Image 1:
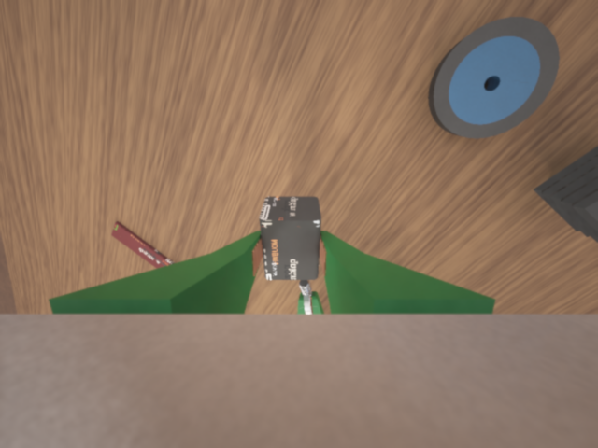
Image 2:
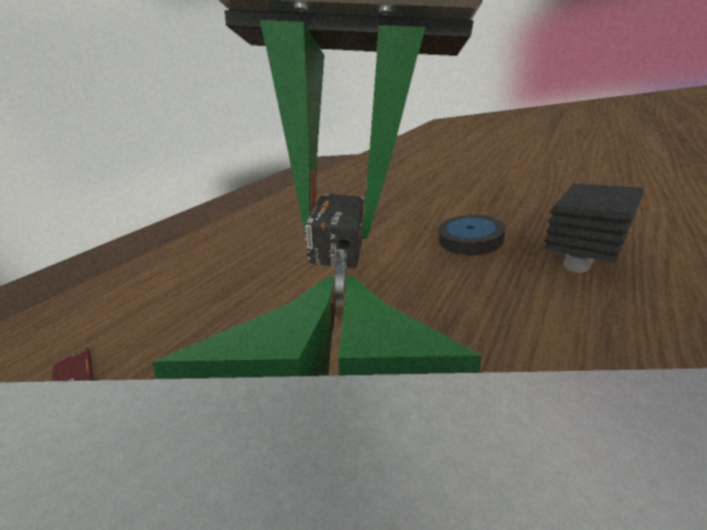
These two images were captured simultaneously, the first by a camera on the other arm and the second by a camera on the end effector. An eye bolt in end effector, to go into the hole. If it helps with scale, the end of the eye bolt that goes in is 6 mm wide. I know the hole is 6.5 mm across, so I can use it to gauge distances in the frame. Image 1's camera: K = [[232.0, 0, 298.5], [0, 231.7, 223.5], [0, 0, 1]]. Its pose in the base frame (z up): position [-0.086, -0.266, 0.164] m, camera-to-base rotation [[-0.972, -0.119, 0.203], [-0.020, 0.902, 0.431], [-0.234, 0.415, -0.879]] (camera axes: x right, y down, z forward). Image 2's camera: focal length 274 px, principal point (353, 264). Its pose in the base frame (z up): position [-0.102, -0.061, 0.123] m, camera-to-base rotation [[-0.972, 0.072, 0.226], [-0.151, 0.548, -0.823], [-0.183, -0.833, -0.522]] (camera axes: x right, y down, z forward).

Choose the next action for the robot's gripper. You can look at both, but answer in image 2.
Tilt the eye bolt's back end 13° left and 16° closer to the camera, pivoting on its tip. Shift the eye bolt 0.5 mm right and 1.7 mm farther from the camera. Then push it straight in.
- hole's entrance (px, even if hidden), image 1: (304, 268)
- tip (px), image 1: (303, 282)
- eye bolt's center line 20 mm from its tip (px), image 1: (308, 297)
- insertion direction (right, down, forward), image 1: [0.00, -0.86, -0.51]
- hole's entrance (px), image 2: (344, 244)
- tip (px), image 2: (340, 252)
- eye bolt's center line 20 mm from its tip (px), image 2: (340, 288)
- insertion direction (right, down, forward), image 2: [0.13, -0.62, 0.77]
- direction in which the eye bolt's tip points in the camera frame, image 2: [-0.02, -0.84, 0.54]
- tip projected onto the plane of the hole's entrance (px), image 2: (344, 242)
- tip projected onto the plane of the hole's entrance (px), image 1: (303, 270)
